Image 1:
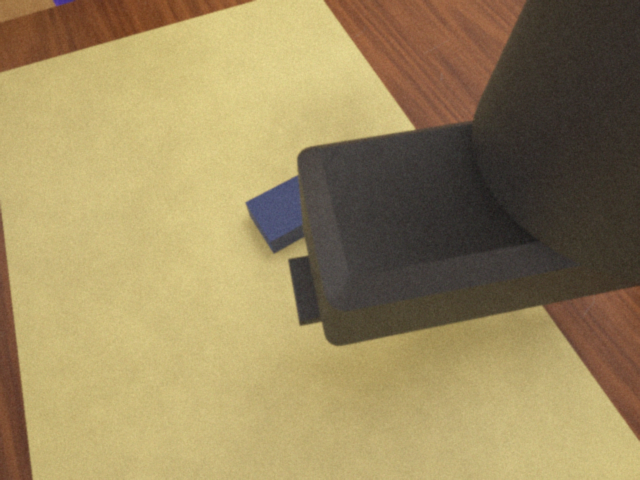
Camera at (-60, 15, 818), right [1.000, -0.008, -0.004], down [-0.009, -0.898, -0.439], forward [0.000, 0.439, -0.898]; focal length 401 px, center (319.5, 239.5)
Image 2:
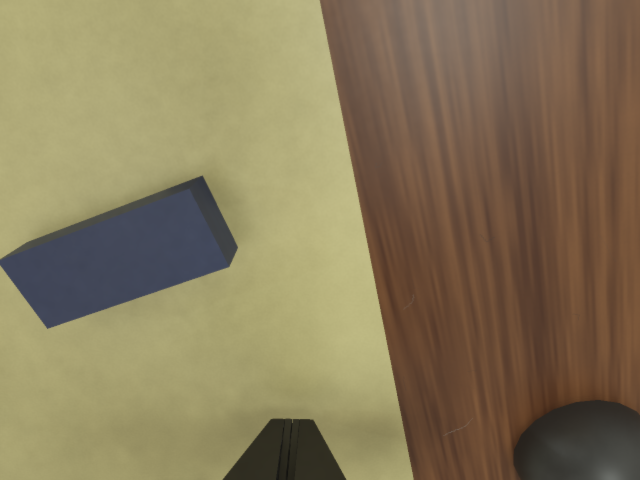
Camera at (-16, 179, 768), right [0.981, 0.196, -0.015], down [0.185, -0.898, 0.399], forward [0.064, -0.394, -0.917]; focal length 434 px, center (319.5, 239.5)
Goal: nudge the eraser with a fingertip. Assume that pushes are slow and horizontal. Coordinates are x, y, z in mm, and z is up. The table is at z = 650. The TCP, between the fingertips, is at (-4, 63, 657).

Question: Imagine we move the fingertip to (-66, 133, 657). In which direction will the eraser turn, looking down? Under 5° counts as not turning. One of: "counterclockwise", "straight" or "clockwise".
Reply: counterclockwise
